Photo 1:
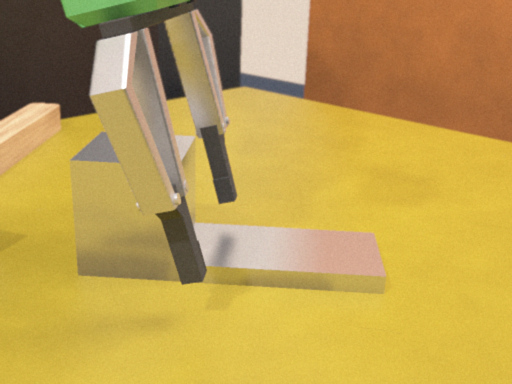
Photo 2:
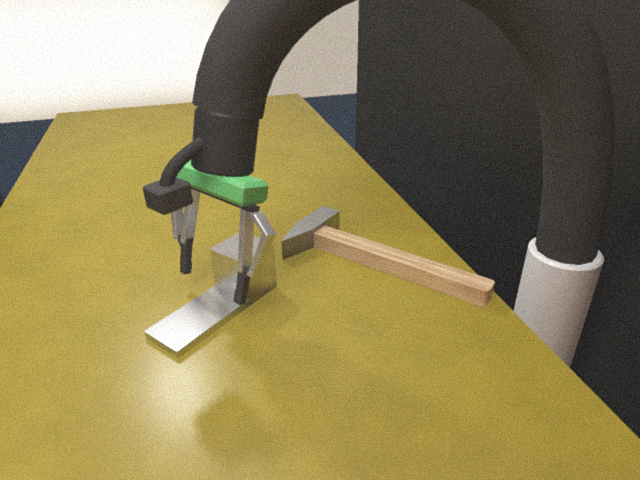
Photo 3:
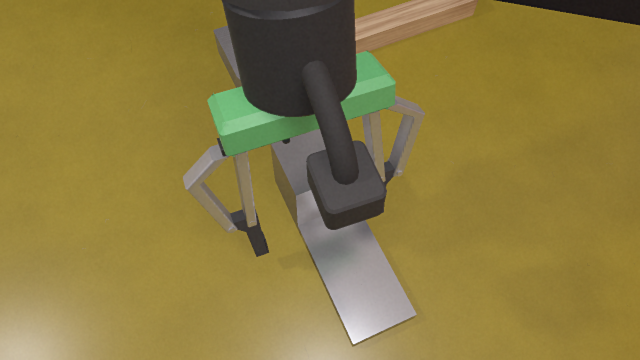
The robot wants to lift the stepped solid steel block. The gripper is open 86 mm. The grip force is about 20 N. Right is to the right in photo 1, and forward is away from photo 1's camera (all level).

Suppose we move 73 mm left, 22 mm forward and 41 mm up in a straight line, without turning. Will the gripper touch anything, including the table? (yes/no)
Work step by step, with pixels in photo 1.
Path of the gripper's tip: (213, 233) to (77, 139)
Height above the table: 22 mm to 64 mm
Nothing is in the way.
Answer: no
